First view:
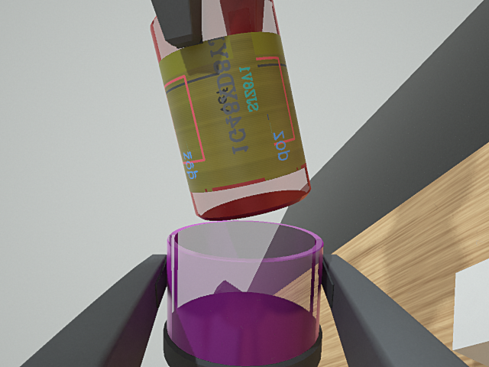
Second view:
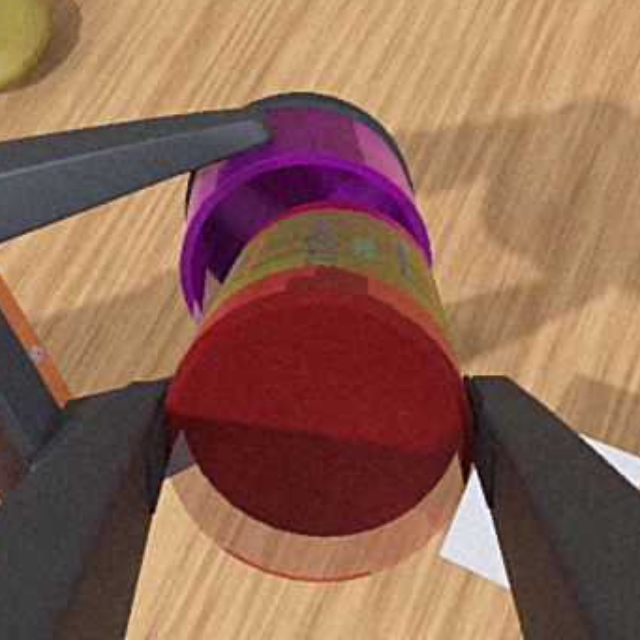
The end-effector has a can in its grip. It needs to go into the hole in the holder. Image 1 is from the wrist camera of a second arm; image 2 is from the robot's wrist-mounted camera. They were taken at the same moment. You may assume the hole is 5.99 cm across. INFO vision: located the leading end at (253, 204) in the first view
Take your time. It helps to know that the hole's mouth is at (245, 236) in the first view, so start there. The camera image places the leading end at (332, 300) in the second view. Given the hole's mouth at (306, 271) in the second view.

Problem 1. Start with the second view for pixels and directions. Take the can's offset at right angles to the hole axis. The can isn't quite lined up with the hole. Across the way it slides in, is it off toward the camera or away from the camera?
away
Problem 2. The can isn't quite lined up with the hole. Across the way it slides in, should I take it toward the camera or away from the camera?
toward
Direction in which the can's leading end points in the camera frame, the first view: [0.22, 0.97, 0.13]
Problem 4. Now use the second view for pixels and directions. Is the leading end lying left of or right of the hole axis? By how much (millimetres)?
Right, 6 mm
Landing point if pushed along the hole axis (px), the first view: (252, 234)
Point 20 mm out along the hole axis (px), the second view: (310, 310)
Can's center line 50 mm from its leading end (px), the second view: (324, 374)
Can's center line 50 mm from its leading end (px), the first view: (228, 89)
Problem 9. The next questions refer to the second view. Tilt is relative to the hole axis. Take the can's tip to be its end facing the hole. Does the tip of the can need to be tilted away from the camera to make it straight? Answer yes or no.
no
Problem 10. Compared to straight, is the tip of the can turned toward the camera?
No
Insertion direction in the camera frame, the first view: [-0.03, 0.99, 0.12]
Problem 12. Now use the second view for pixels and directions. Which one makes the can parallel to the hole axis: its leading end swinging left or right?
Left
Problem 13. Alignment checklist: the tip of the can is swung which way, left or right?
right
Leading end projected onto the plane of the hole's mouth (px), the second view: (329, 275)
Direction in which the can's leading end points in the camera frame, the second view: [0.06, -0.17, 0.98]
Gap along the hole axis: 13 mm
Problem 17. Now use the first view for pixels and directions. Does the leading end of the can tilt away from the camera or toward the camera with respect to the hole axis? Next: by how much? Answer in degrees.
Away, 1°
